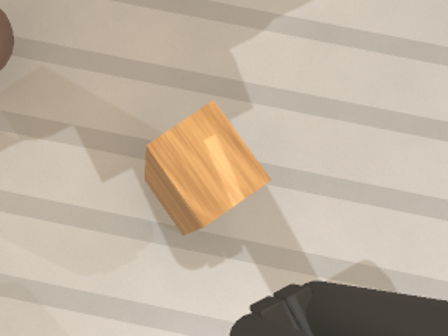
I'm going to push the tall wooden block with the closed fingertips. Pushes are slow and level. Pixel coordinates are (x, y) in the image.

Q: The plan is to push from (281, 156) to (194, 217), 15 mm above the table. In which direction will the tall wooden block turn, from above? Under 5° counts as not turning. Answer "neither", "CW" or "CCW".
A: CW
